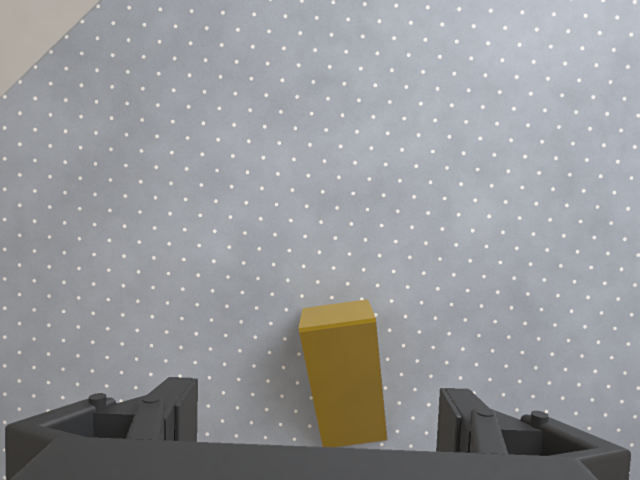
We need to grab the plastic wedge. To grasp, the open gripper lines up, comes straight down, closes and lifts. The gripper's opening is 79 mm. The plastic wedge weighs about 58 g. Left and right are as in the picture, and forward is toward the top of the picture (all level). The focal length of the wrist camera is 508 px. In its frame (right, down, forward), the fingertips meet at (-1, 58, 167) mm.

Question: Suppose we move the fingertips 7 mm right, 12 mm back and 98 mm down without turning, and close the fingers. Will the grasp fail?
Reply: No

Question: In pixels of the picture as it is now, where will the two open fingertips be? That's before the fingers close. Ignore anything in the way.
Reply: (259, 354) and (410, 360)

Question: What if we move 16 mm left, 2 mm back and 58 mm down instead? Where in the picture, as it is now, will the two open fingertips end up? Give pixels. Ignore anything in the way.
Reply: (194, 360) and (372, 367)

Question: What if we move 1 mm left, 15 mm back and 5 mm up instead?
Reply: (192, 462) and (437, 472)
